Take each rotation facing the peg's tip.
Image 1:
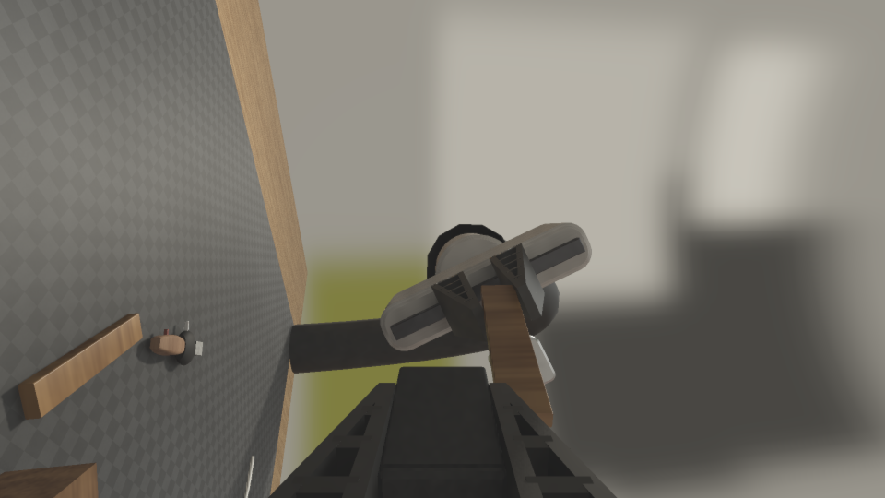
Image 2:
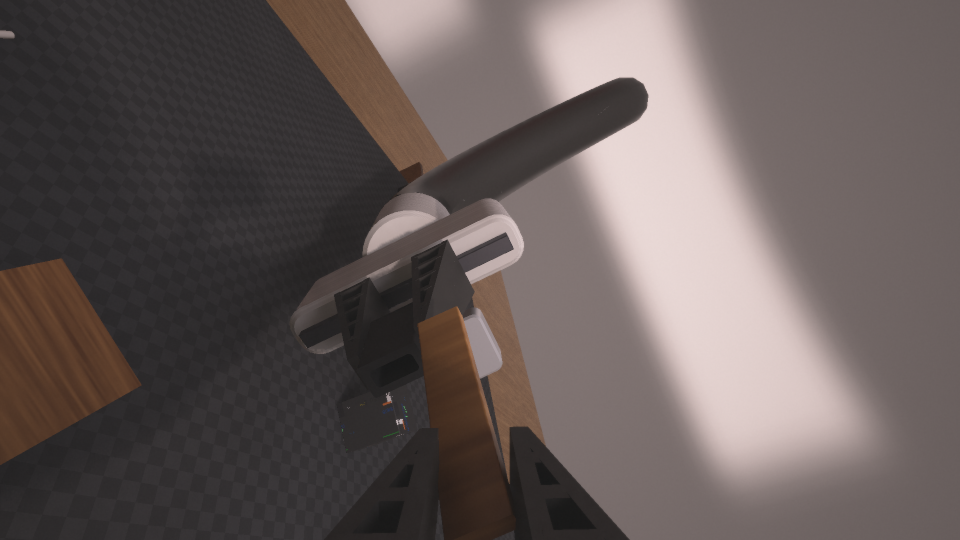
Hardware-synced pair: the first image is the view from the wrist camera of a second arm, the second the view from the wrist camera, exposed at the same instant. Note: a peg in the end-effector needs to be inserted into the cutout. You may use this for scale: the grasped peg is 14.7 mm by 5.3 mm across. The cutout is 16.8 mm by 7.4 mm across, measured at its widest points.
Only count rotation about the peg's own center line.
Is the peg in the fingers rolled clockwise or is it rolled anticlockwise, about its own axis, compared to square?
Clockwise

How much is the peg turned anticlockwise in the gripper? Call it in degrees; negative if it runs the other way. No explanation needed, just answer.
-21.7
